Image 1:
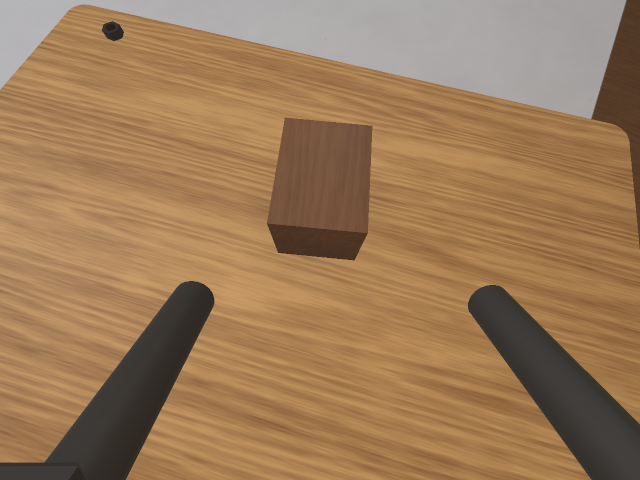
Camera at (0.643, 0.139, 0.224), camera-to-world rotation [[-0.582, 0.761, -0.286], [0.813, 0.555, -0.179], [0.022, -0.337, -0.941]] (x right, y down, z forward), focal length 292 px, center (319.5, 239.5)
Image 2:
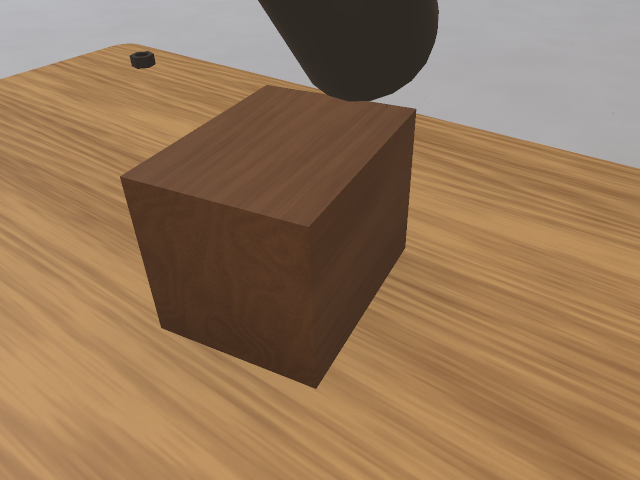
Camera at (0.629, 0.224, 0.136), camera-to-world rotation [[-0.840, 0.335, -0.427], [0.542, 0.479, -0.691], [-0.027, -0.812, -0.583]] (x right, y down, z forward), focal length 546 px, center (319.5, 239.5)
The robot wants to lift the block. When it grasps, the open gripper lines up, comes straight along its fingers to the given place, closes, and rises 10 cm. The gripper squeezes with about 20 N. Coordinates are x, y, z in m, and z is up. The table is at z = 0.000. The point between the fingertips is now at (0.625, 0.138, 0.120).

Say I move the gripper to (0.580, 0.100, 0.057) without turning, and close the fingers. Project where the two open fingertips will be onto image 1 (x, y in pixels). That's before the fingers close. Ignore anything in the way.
(251, 216) and (393, 219)

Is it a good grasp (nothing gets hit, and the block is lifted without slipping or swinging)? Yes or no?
Yes
